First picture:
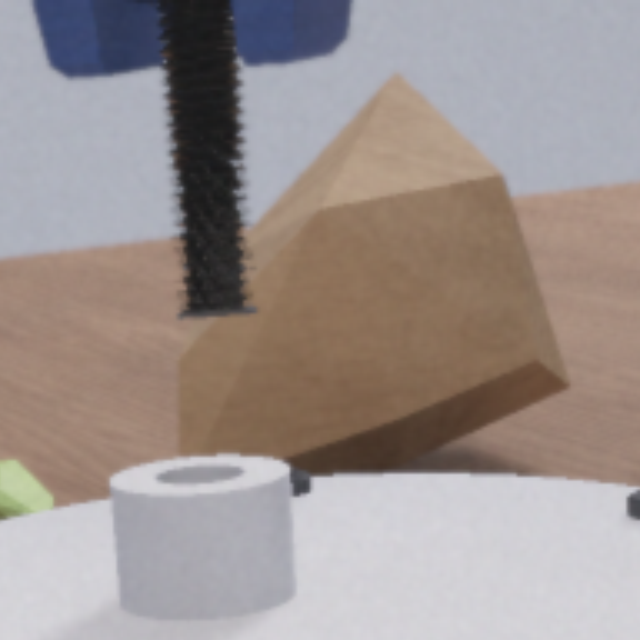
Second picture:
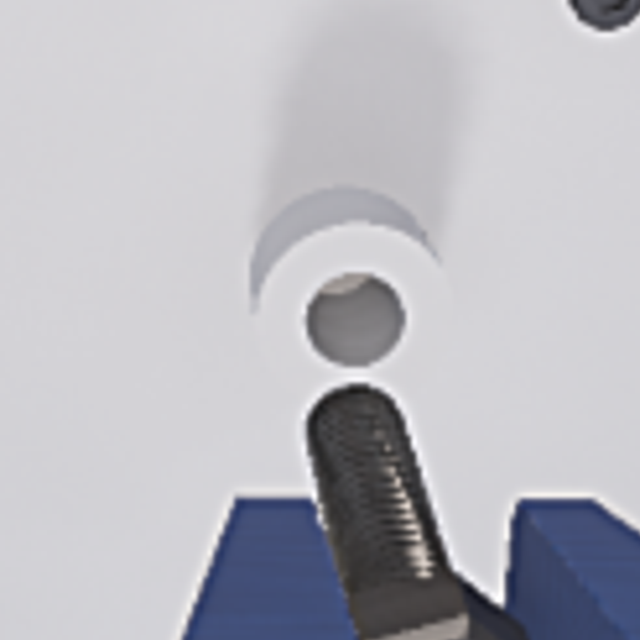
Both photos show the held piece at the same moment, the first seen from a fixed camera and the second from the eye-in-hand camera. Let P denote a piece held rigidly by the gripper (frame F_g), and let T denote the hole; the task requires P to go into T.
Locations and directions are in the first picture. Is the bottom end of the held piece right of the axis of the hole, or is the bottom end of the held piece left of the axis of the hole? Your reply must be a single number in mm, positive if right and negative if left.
2.6
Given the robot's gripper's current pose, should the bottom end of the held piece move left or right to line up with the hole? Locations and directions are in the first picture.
Left
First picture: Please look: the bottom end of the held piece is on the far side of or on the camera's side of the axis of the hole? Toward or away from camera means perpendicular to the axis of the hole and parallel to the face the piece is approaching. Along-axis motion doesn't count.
Far side
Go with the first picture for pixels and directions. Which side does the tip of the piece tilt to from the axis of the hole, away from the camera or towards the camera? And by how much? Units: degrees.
8° towards
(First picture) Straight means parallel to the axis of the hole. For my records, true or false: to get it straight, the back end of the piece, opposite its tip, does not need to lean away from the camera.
True
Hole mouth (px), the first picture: [199, 474]
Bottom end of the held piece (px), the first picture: [217, 316]
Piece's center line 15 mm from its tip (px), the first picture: [206, 152]
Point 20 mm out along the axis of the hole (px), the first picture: [185, 261]
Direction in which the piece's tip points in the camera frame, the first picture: [0.07, 0.98, 0.21]
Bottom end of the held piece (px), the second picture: [353, 424]
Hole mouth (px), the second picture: [355, 320]
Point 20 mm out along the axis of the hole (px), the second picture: [383, 409]
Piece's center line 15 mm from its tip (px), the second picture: [382, 533]
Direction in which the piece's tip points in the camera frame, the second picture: [-0.05, -0.45, 0.89]
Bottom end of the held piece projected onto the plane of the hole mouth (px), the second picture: [335, 360]
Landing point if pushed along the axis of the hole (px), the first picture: [226, 466]
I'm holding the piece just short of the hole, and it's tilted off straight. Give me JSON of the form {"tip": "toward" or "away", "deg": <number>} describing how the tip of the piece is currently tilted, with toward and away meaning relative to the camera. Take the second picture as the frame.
{"tip": "toward", "deg": 8}
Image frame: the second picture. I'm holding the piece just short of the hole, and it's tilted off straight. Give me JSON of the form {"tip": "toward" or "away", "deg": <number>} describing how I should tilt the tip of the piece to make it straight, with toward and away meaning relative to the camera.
{"tip": "away", "deg": 8}
